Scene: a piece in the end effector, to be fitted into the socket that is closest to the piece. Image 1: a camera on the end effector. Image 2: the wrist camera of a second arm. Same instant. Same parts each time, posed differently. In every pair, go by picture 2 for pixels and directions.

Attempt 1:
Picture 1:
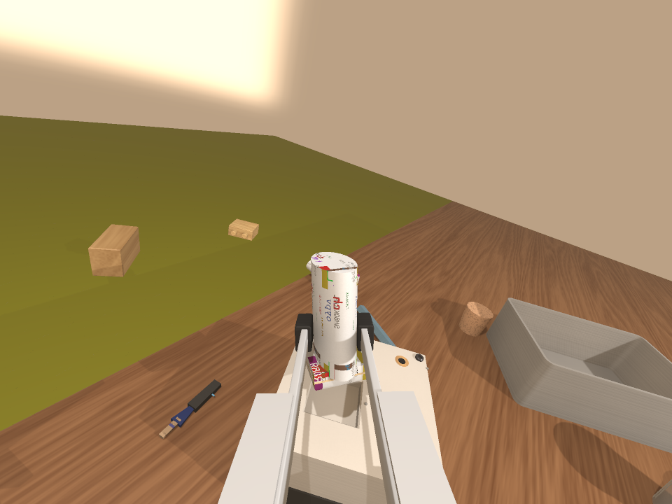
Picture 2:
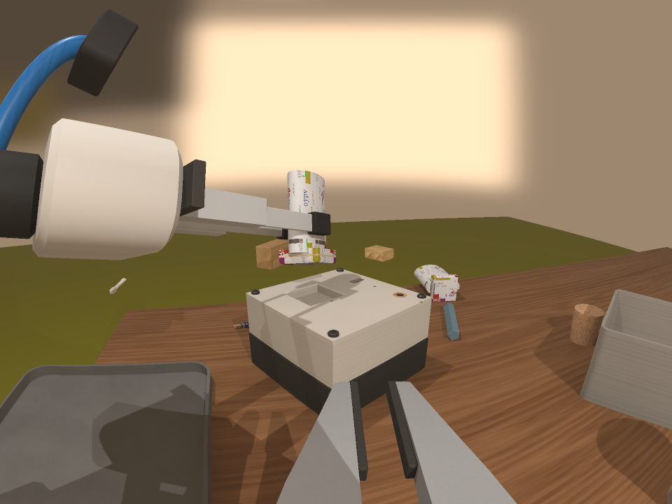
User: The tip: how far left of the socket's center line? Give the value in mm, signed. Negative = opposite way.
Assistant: 4

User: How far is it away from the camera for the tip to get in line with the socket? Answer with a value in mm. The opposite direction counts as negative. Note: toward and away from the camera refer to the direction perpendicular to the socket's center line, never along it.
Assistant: -4

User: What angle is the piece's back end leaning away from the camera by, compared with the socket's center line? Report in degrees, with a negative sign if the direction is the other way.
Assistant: 19

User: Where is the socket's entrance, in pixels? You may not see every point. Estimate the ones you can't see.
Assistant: [314, 293]

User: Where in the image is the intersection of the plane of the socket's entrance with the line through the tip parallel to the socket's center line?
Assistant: [309, 291]

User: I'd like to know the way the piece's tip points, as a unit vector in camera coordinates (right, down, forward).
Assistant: [0.03, 1.00, -0.08]

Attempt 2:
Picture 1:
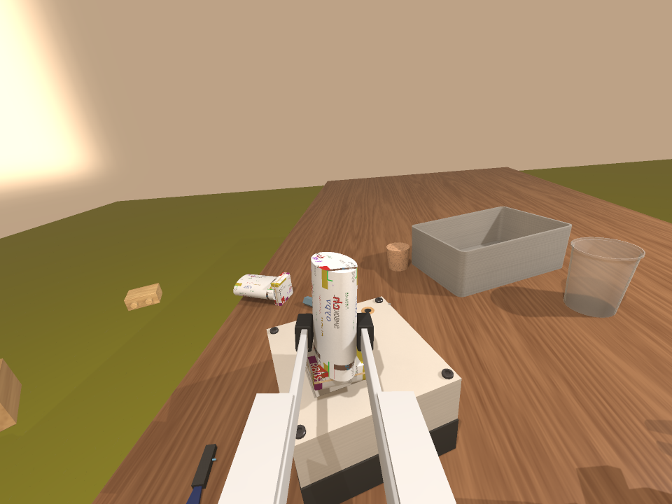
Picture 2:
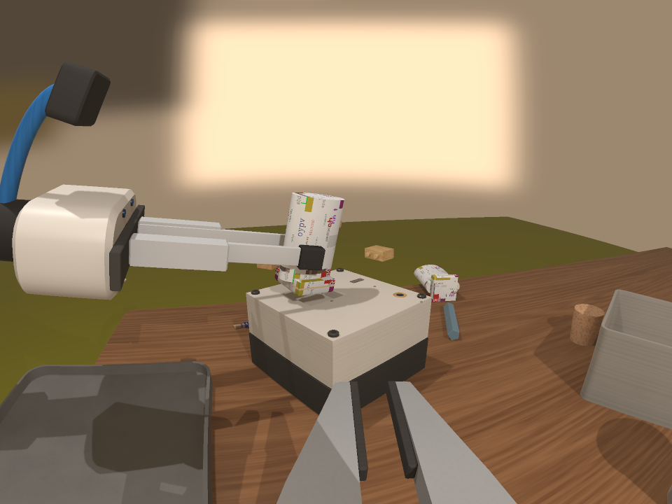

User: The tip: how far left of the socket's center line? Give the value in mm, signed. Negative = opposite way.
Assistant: 8

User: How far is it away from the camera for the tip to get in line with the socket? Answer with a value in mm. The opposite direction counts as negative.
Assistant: 4

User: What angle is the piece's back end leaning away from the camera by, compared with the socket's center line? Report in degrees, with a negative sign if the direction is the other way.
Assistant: -2

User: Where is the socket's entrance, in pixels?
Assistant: [314, 293]

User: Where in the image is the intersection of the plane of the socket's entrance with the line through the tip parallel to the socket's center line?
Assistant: [303, 295]

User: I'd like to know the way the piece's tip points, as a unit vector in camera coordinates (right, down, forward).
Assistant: [-0.19, 0.95, 0.26]

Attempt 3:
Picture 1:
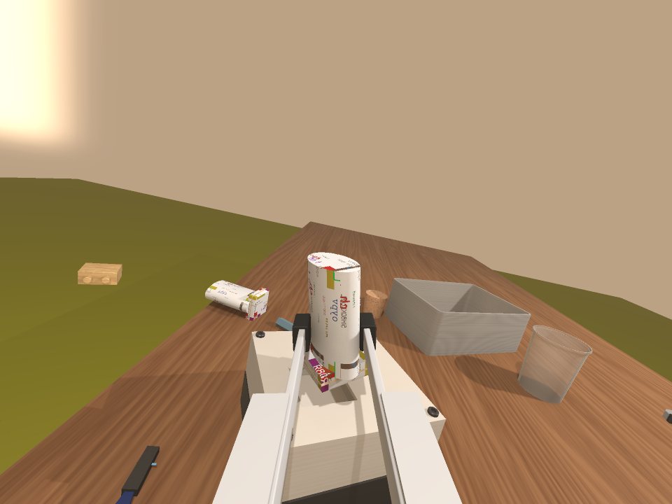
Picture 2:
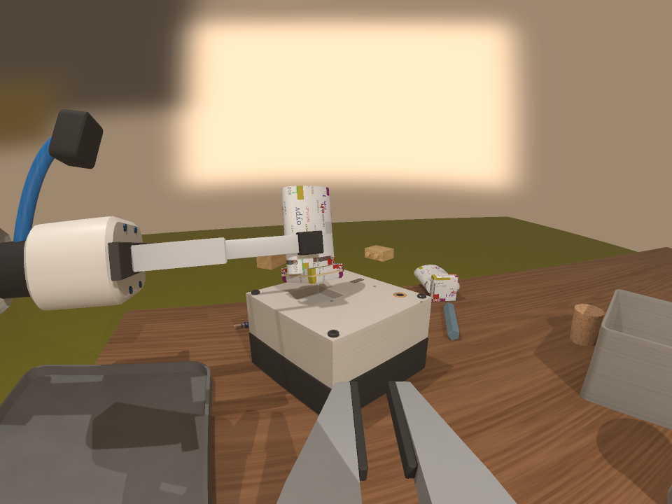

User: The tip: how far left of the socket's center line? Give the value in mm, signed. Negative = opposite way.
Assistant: 1

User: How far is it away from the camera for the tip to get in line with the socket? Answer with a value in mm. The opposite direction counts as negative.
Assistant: 6

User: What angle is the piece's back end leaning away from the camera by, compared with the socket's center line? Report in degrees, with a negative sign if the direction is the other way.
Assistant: 12

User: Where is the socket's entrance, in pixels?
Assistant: [314, 293]

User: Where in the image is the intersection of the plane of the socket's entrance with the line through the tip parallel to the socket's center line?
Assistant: [313, 296]

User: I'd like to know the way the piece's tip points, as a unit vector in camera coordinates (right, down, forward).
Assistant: [0.07, 1.00, 0.05]
